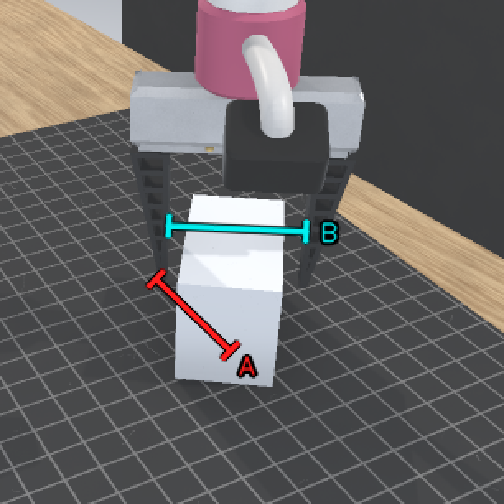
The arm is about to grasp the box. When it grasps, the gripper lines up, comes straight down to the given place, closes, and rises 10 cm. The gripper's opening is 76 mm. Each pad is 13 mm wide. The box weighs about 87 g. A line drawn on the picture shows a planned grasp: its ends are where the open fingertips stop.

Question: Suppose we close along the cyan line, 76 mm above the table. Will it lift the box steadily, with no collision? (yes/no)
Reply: no
